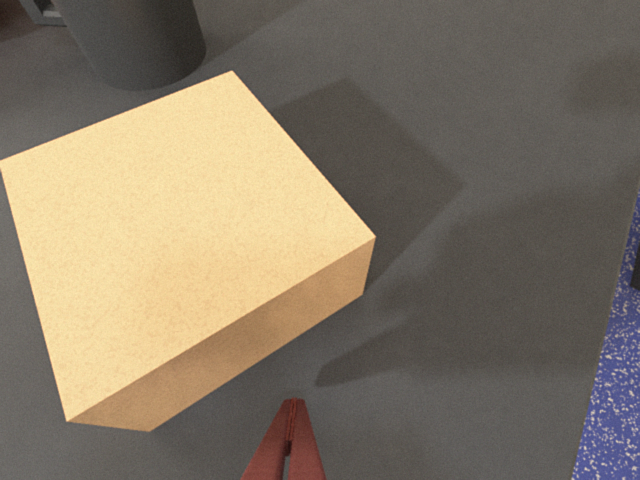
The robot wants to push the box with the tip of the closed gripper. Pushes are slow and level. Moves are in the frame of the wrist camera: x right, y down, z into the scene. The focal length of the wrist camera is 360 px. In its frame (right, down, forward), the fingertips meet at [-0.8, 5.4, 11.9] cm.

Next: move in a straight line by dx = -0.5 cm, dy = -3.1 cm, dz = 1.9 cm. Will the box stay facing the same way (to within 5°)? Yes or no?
No

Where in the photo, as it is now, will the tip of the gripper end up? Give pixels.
[284, 300]

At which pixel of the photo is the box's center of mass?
[194, 233]

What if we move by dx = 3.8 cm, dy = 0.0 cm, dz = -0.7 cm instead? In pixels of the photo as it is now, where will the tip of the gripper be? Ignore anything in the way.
[413, 415]

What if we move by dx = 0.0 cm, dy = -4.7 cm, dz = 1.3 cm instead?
[297, 260]

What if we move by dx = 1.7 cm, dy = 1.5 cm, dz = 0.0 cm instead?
[344, 448]

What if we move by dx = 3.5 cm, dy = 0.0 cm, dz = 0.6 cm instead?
[397, 396]

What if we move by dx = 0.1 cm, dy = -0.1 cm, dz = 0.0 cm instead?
[296, 400]
